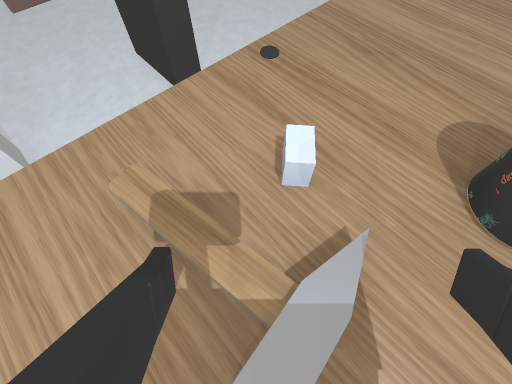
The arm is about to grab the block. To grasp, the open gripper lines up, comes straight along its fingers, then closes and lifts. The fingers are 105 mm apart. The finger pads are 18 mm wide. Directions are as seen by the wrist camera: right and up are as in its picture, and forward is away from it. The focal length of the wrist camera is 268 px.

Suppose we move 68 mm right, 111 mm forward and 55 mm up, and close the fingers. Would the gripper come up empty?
Yes.

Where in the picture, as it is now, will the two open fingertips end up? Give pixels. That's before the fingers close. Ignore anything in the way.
[303, 158] and [436, 159]

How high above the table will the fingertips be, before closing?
19 mm
